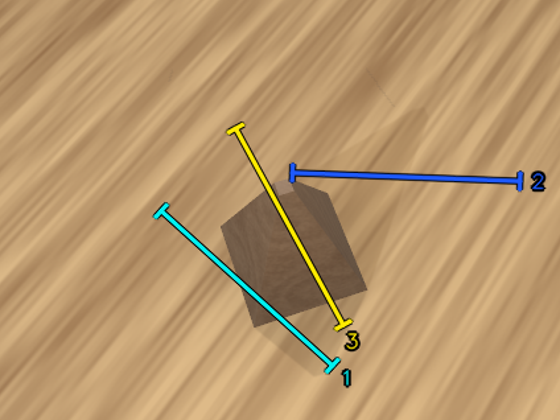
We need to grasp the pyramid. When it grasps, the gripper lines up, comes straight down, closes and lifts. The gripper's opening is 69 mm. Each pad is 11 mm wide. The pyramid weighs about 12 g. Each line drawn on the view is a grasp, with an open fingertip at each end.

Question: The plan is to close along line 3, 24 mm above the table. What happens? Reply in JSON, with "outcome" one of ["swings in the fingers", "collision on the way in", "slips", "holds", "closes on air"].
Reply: {"outcome": "holds"}
